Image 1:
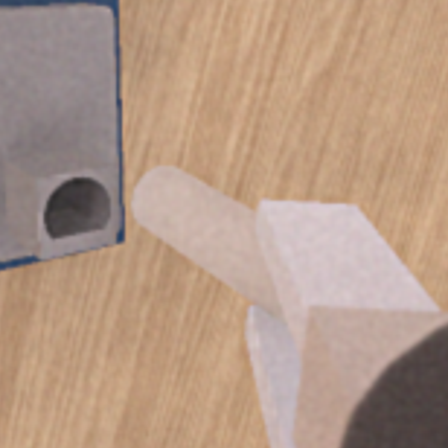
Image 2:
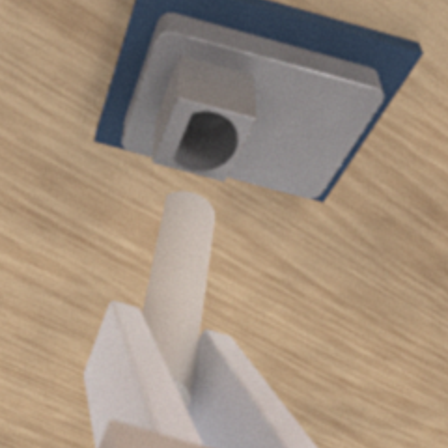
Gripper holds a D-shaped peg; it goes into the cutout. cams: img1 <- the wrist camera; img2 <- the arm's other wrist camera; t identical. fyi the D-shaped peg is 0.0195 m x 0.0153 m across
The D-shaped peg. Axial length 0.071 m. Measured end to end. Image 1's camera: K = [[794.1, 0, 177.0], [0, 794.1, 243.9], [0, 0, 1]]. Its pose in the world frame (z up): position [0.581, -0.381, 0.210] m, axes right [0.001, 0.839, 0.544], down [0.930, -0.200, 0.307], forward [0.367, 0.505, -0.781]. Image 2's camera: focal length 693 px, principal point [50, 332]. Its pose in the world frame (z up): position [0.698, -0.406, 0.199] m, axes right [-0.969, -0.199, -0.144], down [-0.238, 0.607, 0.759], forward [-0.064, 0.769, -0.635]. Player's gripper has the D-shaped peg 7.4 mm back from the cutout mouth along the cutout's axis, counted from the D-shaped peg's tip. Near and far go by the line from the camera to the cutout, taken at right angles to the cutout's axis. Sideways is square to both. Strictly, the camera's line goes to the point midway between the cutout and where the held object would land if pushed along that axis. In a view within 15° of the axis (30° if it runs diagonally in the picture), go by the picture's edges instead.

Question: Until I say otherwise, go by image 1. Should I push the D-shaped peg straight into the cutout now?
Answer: Not yet. Tilt the D-shaped peg's tail end 3 deg toward the top of the picture and 4 deg nearer to the camera, pivoting on its leading end. Roll it 18 deg clockwise, as seen from its tail end. Shift the D-shaped peg 15.2 mm toward the bottom of the picture and 17.0 mm nearer to the camera. Then guide it straight in.

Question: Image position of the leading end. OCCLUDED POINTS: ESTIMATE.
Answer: [160, 197]

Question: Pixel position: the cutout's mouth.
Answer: [78, 213]

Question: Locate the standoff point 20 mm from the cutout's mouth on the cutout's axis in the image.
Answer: [112, 234]

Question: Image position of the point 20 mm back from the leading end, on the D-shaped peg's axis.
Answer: [200, 222]

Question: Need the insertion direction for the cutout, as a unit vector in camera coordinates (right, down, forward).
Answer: [-0.54, -0.31, 0.78]

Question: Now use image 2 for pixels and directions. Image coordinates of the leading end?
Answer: [183, 216]

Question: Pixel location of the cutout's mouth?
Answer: [202, 142]

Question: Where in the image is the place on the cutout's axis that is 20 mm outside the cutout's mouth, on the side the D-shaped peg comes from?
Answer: [201, 183]

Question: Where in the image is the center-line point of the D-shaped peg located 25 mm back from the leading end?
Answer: [174, 270]

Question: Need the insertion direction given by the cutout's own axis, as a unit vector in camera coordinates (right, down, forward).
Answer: [0.14, -0.76, 0.64]

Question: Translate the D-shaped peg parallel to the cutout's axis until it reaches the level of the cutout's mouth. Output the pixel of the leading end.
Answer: [184, 201]

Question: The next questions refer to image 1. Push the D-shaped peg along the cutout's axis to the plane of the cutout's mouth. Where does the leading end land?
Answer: [147, 190]
